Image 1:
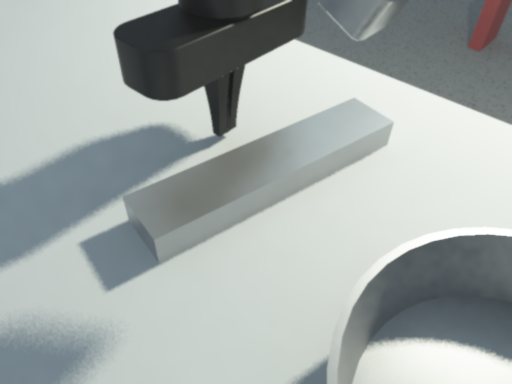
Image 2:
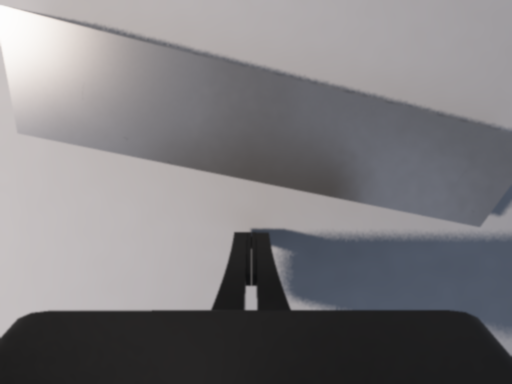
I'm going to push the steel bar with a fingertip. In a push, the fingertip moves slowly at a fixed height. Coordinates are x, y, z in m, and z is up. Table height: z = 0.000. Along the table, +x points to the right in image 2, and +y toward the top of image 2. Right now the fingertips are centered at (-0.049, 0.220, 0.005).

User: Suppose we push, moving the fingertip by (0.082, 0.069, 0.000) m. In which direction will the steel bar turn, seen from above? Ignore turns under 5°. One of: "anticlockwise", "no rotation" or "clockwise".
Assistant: anticlockwise

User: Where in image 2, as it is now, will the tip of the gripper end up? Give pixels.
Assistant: (478, 78)

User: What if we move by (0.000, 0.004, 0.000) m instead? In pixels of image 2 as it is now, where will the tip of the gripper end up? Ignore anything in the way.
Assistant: (252, 230)
